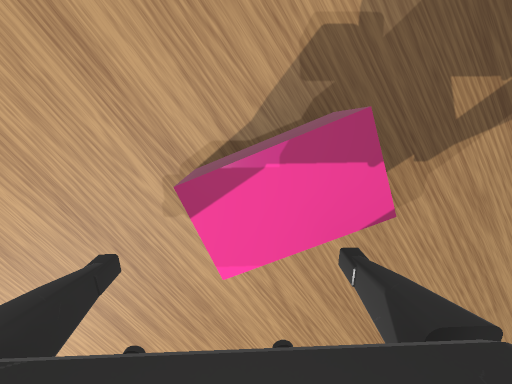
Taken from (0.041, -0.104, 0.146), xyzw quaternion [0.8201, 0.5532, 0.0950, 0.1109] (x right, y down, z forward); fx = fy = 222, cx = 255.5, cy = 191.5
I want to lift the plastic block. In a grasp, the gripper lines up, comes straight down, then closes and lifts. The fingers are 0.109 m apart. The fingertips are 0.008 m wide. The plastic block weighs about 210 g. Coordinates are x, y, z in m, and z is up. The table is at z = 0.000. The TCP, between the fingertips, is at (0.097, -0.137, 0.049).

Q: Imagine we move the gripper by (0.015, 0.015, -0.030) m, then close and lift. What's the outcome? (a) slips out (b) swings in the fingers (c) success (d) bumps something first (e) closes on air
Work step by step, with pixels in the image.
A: Open fingertips: (179, 246) and (348, 241)
Their height above the table: 0.019 m
Way in: clear.
The fingers overlap it by 0.026 m from their tips.
They meet a corner or a slope.
That's too steep for friction to hold.
Answer: a
